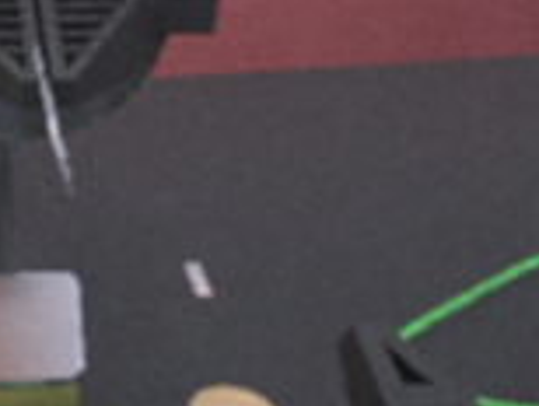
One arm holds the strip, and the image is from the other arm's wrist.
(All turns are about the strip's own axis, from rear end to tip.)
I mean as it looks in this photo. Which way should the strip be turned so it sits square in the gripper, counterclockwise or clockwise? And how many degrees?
17 deg clockwise
